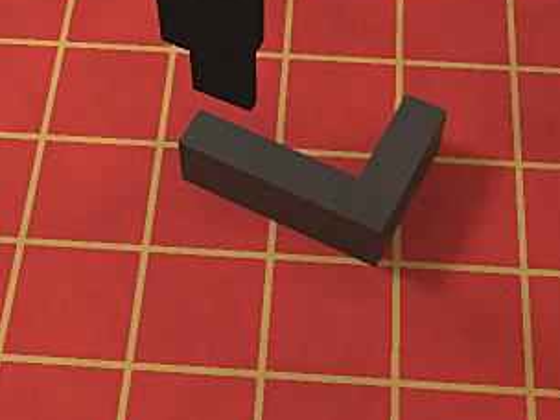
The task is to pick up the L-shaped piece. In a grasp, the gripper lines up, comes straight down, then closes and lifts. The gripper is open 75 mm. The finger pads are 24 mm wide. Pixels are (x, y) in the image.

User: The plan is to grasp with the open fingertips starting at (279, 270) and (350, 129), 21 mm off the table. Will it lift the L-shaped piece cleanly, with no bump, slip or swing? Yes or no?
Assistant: Yes
